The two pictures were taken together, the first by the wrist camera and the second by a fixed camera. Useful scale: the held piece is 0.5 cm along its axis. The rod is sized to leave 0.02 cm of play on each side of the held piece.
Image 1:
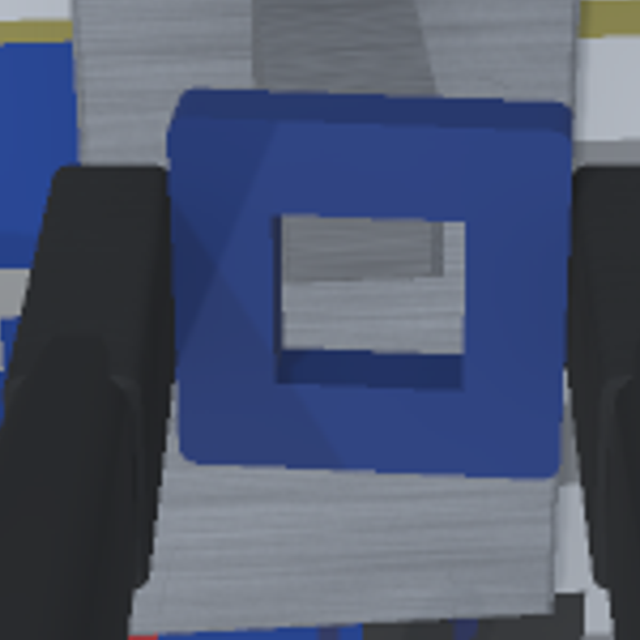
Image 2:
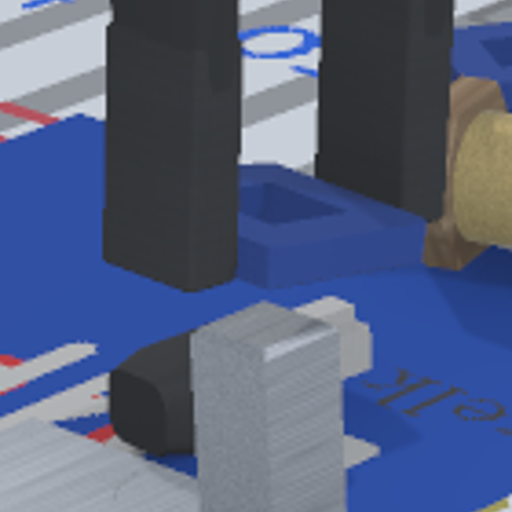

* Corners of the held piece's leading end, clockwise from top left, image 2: (106, 228), (265, 201), (426, 262), (268, 291)
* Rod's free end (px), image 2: (264, 324)
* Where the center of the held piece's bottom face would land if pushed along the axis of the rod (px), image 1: (362, 198)
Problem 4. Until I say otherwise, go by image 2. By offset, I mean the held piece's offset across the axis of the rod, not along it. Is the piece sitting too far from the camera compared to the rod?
No
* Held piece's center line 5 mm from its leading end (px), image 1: (368, 301)
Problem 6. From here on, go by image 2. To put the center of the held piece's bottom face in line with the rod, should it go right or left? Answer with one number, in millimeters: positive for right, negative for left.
-1
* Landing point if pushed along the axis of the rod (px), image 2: (270, 327)
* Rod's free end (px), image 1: (360, 213)
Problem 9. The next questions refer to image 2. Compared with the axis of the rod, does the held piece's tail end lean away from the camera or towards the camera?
Away
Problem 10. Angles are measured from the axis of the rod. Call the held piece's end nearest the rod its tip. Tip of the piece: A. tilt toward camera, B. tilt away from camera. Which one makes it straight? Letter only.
B
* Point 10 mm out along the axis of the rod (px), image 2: (260, 250)
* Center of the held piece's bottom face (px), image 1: (374, 269)
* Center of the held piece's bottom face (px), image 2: (266, 245)
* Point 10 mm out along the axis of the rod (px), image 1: (371, 278)
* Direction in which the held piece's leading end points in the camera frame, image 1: [0.09, -0.47, 0.88]
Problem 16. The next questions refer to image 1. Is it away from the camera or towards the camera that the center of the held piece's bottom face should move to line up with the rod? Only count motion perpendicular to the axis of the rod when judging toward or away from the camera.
Away
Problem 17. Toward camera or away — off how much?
1 mm toward the camera.
